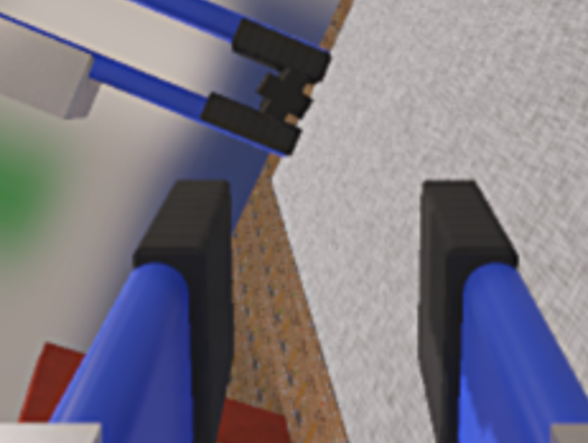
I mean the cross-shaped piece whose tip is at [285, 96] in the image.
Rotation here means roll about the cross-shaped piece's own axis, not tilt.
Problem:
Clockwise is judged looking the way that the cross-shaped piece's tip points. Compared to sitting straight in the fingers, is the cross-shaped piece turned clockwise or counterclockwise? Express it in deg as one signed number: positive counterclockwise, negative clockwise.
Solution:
9
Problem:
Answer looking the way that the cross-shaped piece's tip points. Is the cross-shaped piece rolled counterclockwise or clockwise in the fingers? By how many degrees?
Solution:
Counterclockwise, 9°
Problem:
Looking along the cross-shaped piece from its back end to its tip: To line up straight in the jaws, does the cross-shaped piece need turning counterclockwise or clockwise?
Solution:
Clockwise
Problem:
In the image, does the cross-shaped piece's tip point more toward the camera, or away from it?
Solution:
Toward
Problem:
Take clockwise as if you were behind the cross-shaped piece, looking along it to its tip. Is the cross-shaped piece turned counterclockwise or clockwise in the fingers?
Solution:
Counterclockwise
